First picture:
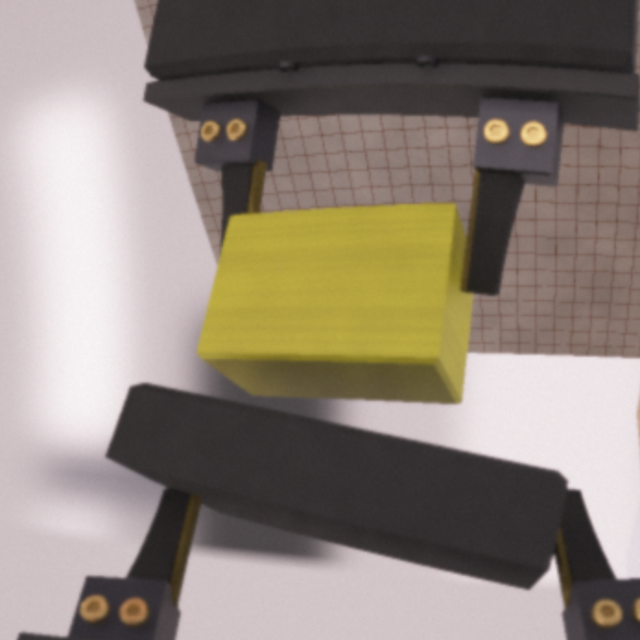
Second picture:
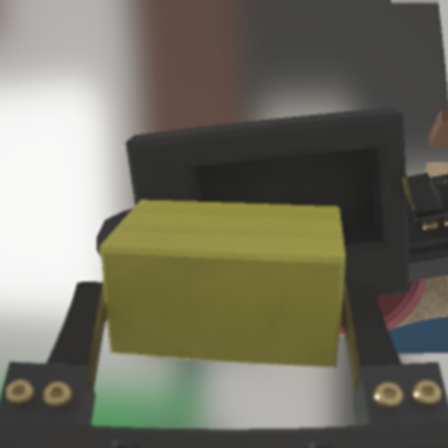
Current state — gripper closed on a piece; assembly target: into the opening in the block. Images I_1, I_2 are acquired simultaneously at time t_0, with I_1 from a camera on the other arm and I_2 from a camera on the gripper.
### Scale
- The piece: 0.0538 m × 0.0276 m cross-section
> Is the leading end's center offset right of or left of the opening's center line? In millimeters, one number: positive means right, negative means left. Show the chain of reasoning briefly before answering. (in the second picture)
Leading end at [238, 250], opening at [291, 206]
Gap along the axis ≈ 15.4 mm
Pushed straight in, it lands at [238, 233]
Its miss has a component of 56.3 px left
Scale that way ≈ 3.34 px/mm
Offset = 56.3 / 3.34 = 16.9 mm
So: -16.9
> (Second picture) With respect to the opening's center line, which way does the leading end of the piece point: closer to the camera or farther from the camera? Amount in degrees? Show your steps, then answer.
Leading end at [238, 250]
30 mm back along its center line: [223, 297]
If it were straight, that would be at [238, 293]
The difference has a component of 3.2 px farther from the camera
At about 3.97 px/mm, that's 3.2 / 3.97 = 0.8 mm
Its rear end leans asin(0.8 / 30) = 2° that way, so its leading end points closer to the camera
So: 2 degrees closer
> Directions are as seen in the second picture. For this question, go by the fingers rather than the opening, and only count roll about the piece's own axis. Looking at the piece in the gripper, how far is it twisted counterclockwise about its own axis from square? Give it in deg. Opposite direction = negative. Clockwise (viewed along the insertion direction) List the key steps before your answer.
Across its leading end, its midline runs from [147, 245] to [332, 253]
Square in the fingers, that would run from [147, 245] to [332, 254]
So it's rolled about 0°
So: 0
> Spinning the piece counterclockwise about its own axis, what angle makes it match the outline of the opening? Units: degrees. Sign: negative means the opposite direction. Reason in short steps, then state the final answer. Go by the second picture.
Across its leading end, its midline runs from [147, 245] to [332, 253]
Matched to the opening, that would run from [148, 255] to [332, 243]
So it's rolled about 7° clockwise
So: 7
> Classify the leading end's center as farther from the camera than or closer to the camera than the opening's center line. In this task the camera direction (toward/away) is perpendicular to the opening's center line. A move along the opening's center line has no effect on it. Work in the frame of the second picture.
Farther
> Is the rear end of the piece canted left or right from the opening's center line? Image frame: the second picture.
Left
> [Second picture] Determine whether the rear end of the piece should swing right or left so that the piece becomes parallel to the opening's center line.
Right
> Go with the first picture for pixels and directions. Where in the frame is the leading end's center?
[330, 381]
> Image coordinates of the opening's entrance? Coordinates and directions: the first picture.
[389, 471]
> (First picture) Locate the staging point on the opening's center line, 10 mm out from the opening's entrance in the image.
[401, 428]
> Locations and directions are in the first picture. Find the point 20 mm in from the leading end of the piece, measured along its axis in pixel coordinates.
[344, 299]
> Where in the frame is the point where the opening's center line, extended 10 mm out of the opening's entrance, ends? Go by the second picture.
[294, 215]
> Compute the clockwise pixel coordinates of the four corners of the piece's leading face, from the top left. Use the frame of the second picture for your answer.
[145, 202], [335, 209], [330, 295], [149, 287]
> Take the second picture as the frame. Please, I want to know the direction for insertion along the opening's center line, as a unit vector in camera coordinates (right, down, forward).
[-0.01, -0.28, 0.96]
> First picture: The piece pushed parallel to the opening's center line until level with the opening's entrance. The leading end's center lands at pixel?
[310, 447]
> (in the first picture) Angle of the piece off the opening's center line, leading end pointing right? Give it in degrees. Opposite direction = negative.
7
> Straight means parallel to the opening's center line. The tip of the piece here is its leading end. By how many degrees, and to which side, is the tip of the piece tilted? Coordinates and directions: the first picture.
7° to the right
